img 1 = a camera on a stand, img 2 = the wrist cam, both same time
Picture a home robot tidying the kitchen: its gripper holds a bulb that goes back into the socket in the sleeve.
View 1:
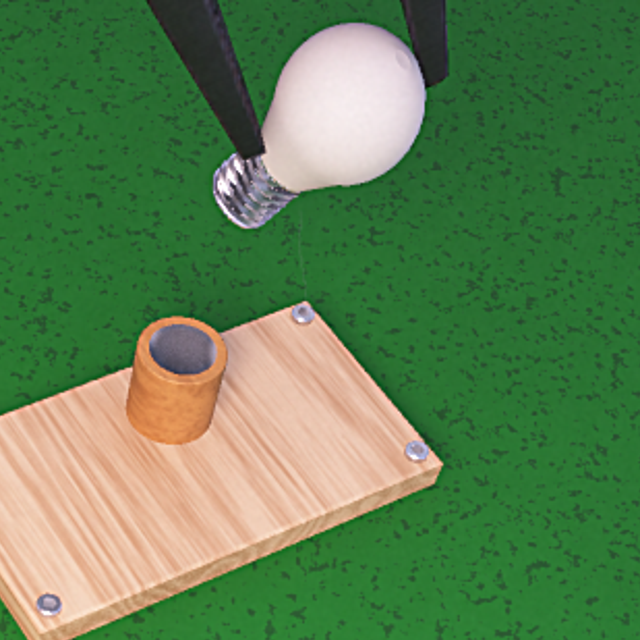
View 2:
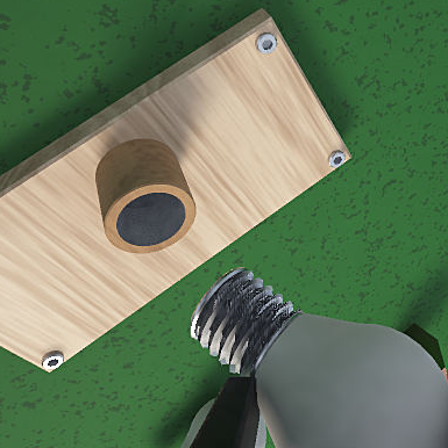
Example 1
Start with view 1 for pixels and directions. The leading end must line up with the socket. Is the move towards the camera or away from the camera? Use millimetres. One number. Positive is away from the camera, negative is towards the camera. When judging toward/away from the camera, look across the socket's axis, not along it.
-10.2
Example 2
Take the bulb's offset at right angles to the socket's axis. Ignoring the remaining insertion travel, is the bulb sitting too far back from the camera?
Yes.
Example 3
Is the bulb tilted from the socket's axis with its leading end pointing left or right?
Left
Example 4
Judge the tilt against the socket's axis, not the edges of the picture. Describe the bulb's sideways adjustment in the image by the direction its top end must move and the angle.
Left, 31°
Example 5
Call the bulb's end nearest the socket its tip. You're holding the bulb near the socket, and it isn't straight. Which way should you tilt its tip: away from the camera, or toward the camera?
toward
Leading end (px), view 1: (237, 198)
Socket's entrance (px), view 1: (182, 349)
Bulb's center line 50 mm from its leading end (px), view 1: (392, 68)
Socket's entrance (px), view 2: (152, 219)
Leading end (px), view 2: (218, 300)
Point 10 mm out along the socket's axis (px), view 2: (159, 244)
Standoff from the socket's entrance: 40.6 mm
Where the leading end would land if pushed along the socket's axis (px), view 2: (176, 187)
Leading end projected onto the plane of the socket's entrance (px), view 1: (207, 325)
